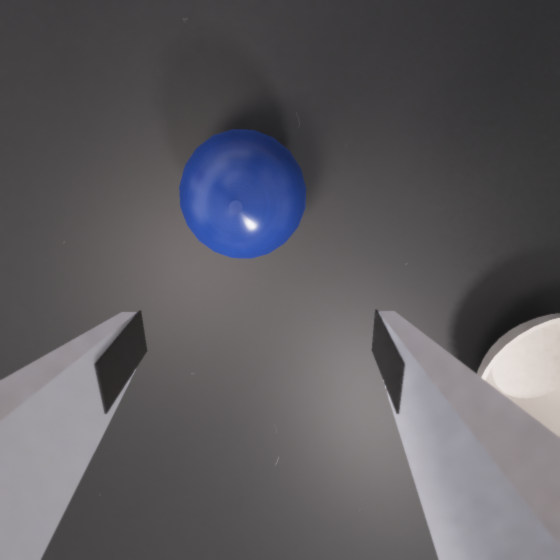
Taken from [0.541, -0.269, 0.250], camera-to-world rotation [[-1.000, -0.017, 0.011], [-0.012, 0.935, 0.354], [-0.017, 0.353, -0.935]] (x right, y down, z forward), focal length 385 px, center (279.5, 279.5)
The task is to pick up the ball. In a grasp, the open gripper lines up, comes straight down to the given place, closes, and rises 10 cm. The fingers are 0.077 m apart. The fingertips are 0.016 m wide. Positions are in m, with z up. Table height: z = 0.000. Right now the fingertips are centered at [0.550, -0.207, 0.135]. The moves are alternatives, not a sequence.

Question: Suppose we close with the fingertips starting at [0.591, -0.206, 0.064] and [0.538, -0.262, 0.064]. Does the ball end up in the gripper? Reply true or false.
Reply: false

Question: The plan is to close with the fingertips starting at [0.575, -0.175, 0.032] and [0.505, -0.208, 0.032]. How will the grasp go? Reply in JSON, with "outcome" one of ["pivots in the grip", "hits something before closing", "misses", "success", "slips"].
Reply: {"outcome": "misses"}

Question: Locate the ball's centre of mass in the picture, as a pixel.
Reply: [243, 196]

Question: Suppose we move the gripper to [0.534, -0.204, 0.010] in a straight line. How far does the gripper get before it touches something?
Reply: About 0.082 m

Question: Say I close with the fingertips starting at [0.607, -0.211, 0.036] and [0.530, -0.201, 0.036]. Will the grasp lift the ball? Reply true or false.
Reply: false

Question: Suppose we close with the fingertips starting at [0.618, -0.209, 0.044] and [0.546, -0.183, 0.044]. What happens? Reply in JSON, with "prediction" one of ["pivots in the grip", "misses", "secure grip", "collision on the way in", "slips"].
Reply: {"prediction": "misses"}

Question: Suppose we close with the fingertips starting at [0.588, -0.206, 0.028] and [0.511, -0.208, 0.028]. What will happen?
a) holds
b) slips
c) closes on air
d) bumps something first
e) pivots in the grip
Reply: d

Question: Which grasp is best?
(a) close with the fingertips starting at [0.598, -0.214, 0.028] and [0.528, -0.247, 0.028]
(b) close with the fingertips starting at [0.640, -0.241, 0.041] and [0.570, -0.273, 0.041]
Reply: (a)

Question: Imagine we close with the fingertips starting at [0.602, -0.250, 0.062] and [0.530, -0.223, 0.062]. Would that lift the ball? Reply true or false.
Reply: false
